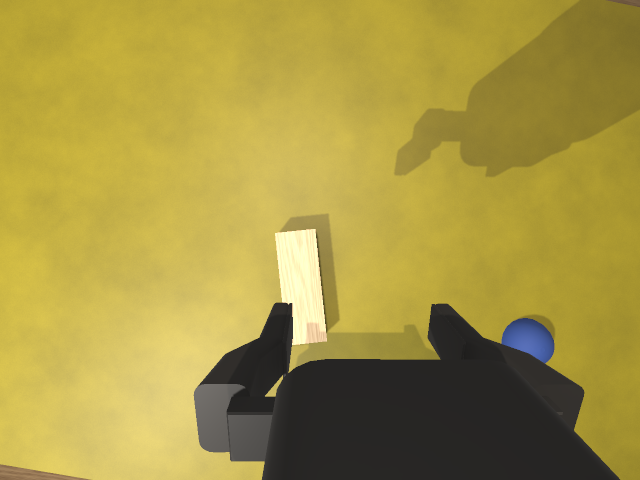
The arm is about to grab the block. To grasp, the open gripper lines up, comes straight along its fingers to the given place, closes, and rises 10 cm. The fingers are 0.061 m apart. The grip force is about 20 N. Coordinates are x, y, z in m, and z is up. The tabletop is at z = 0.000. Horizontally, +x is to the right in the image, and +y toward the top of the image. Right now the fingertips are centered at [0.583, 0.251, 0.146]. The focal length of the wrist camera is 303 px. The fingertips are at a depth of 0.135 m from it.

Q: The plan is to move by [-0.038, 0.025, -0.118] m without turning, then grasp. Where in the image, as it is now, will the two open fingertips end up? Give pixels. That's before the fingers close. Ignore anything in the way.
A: [257, 252] and [330, 252]

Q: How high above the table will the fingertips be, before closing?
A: 0.028 m

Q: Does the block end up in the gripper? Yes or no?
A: No
